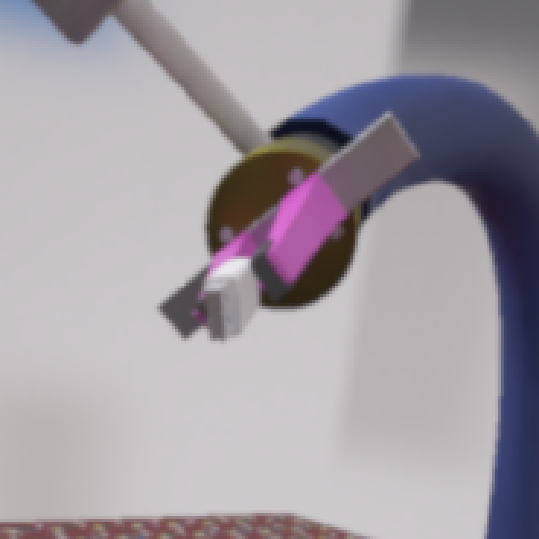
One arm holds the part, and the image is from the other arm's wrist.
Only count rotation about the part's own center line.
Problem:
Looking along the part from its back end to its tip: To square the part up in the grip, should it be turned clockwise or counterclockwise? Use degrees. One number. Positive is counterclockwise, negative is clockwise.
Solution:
-31
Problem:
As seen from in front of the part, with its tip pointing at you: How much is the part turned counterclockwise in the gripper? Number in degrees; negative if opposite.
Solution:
-31
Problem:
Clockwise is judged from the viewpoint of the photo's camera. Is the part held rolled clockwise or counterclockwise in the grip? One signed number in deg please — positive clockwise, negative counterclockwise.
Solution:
+31
